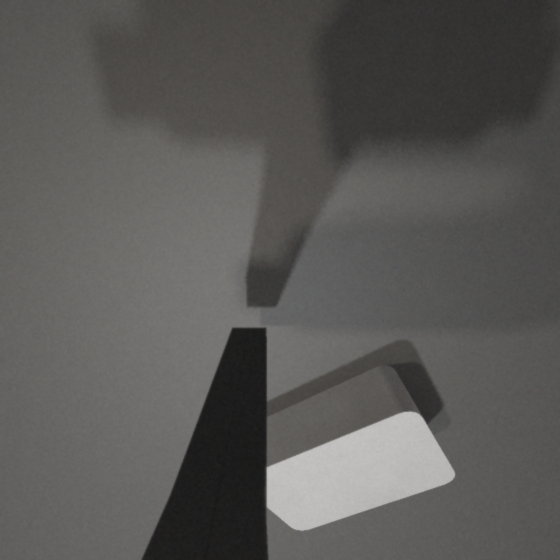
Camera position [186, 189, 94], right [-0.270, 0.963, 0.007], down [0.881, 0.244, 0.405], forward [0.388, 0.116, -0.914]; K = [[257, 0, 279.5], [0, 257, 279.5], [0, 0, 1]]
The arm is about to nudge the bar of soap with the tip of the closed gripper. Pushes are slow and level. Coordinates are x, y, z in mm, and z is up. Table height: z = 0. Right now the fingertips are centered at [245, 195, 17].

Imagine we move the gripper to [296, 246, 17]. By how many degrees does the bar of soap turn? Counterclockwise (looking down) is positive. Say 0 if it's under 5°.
0
